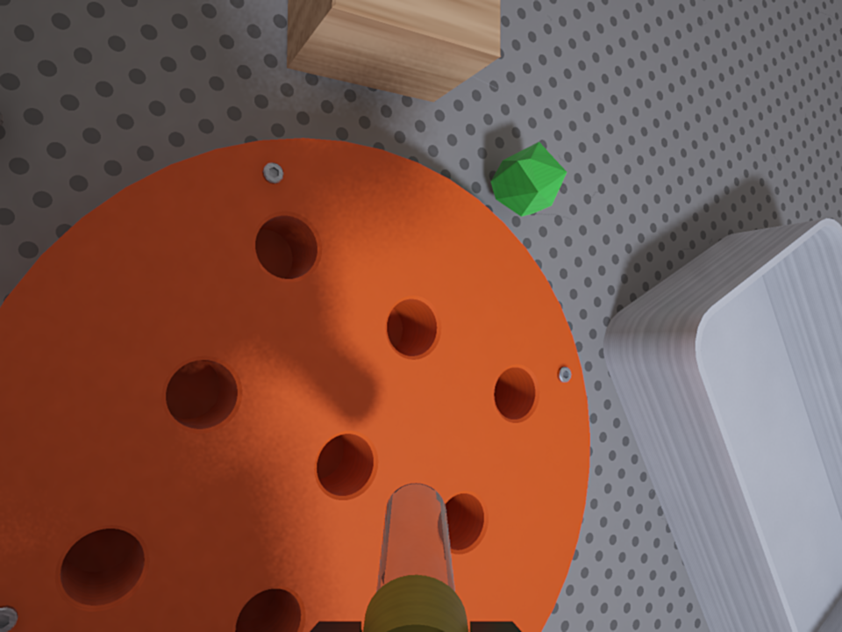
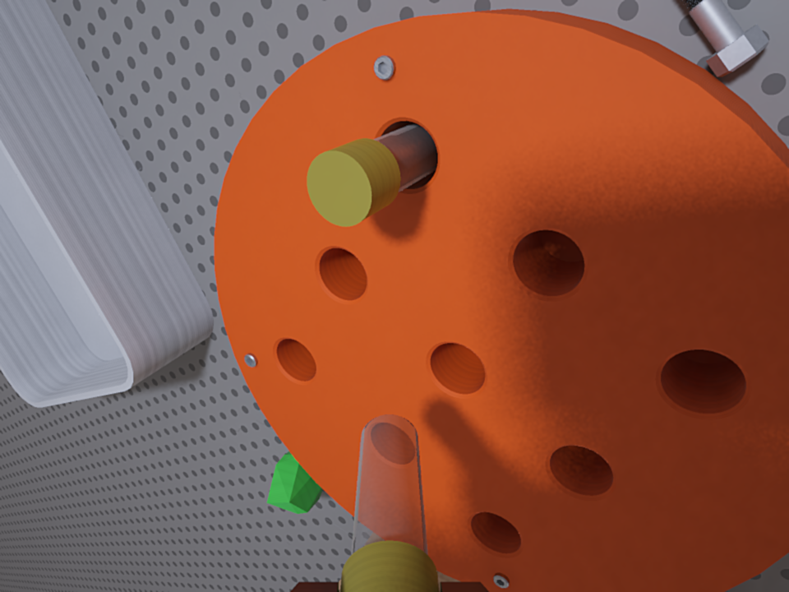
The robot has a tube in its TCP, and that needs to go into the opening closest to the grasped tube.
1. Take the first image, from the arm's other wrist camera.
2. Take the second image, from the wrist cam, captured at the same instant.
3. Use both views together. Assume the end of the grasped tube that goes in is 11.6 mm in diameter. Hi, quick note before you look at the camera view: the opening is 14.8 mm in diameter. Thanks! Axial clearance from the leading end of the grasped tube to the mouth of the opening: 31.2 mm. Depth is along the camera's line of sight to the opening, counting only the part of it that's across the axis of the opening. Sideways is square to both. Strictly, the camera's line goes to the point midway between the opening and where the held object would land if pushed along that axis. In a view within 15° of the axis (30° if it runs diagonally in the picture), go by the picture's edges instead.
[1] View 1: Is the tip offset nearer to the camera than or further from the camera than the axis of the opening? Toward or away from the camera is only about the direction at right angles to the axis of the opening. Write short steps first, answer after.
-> View 1: tip at (415, 509), opening at (347, 465)
View 2: tip at (389, 436), opening at (455, 370)
Let g be the gap along the axis, d the offset away from view 1's camera, and s the offset downward in view 1
s ≈ 2.0 mm
In view 1 it looks 15.7 mm out along the axis: 0.43 g + 0.9 d - 0.01 s = 15.7
In view 2 it looks 18.8 mm out along the axis: 0.65 g - 0.04 d - 0.76 s = 18.8
Solving: g = 31.4 mm, d = 2.5 mm
So: Further
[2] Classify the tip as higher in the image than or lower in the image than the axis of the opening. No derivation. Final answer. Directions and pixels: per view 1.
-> Lower
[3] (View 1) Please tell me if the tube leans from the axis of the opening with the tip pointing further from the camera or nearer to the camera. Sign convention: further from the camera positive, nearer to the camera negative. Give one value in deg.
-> 22
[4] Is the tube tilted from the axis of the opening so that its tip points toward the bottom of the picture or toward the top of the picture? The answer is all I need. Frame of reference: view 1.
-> Up
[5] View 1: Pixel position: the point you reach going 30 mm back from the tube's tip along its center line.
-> (415, 599)
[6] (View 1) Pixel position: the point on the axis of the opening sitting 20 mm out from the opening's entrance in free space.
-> (383, 482)
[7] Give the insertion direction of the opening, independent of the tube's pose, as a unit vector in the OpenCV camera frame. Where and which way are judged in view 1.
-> [-0.48, 0.04, 0.87]
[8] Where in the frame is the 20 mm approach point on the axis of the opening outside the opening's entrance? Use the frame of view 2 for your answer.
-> (419, 418)
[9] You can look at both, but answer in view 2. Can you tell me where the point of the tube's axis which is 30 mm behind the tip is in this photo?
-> (389, 549)
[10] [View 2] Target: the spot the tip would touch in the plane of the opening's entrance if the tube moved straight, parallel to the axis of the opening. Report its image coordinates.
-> (451, 358)
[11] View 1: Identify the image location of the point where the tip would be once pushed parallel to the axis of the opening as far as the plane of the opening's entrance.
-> (352, 477)
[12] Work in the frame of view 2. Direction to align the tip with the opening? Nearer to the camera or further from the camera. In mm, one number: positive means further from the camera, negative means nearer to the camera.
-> 2.1
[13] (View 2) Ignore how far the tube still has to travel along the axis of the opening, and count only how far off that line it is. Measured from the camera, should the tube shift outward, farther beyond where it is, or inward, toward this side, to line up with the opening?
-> Outward
